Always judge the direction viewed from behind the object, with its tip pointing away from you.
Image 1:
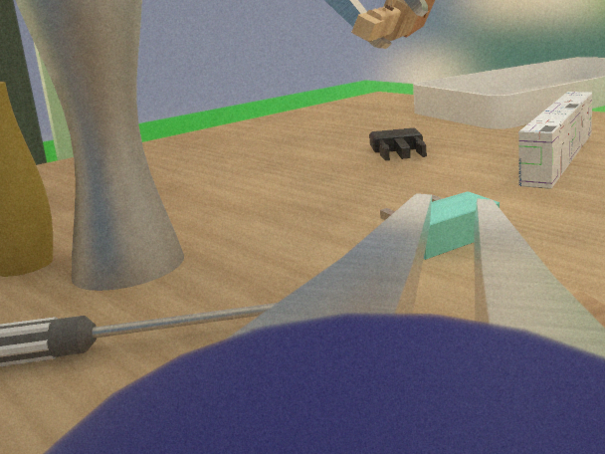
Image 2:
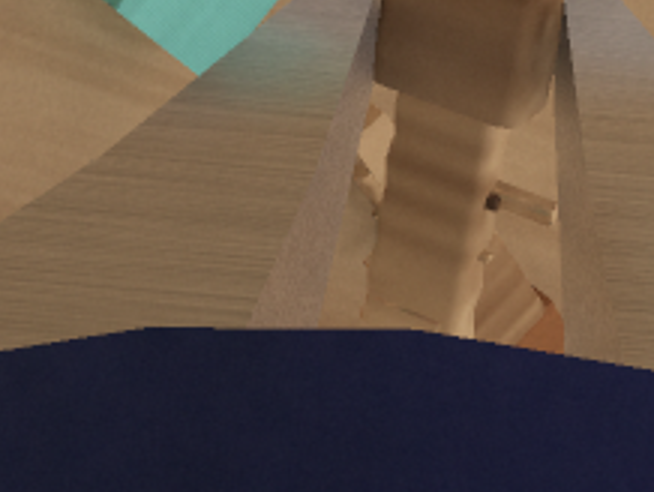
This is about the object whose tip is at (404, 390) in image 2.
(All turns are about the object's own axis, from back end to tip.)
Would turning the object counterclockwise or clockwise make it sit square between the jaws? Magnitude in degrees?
Counterclockwise, 24°
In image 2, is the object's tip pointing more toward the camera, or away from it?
Away
